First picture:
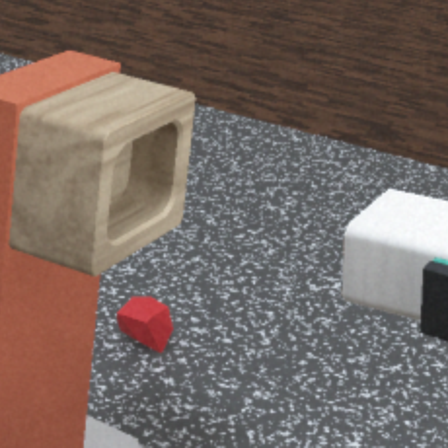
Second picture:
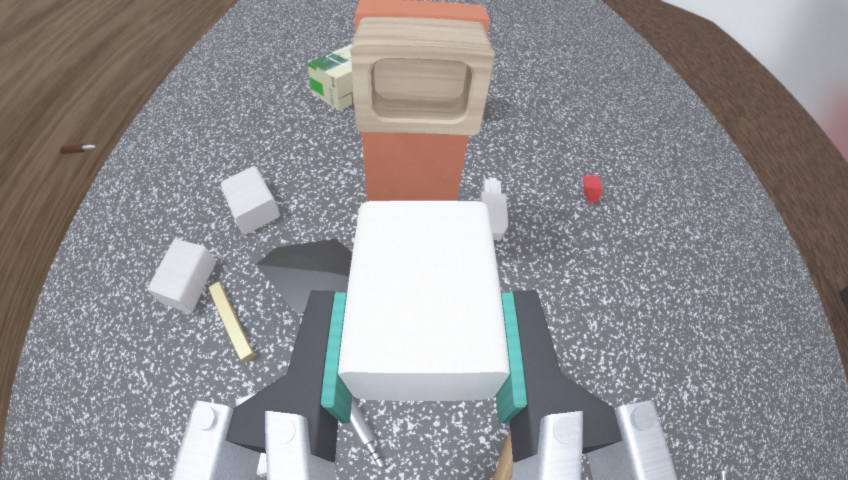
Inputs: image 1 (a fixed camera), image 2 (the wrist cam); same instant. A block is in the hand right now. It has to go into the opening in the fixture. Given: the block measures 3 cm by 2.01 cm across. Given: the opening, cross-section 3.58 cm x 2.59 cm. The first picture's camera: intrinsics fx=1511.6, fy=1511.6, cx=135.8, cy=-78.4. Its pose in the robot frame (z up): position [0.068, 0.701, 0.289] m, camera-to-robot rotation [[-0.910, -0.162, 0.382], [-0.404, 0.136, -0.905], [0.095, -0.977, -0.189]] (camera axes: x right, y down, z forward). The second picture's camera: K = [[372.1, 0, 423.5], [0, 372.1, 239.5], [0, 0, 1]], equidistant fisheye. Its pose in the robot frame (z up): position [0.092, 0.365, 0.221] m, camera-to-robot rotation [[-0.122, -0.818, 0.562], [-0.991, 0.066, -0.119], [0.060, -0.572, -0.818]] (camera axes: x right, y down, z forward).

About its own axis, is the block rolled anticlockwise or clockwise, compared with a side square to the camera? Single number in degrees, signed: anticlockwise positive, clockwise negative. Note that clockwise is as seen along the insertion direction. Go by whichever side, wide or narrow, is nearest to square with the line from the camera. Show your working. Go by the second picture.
Across its leading end, its midline runs from (363, 229) to (484, 229)
Square to the camera, that would run from (363, 229) to (484, 229)
So it's rolled about 0°
Answer: 0
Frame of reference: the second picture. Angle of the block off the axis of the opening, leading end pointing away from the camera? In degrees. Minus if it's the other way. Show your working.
If it were straight, the block would be seen about 53° from end-on
It's seen about 50° from end-on
Its rear end leans 53 - 50 = 3° nearer to the camera, so its leading end points further from the camera
Answer: +3
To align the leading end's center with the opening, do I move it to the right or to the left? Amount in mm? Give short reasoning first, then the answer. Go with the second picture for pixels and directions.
Leading end at (424, 229), opening at (420, 92)
Gap along the axis ≈ 62.2 mm
Pushed straight in, it lands at (420, 90)
Its miss has a component of 0.1 px to the left
Scale that way ≈ 2.78 px/mm
Offset = 0.1 / 2.78 = 0.0 mm
Answer: 0.0 mm
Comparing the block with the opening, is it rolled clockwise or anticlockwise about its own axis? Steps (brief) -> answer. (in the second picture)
Across its leading end, its midline runs from (363, 229) to (484, 229)
Matched to the opening, that would run from (362, 226) to (484, 231)
So it's rolled about 3° anticlockwise
Answer: anticlockwise
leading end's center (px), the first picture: (367, 243)
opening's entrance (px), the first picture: (146, 181)
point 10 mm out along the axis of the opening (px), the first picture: (179, 191)
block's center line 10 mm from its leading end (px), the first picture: (406, 252)
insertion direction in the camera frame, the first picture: [-0.86, -0.18, 0.47]
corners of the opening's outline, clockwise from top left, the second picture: (370, 60), (474, 64), (465, 122), (372, 119)
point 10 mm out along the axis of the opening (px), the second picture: (421, 107)
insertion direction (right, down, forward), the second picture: [-0.02, -0.82, 0.57]
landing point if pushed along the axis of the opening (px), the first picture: (146, 178)
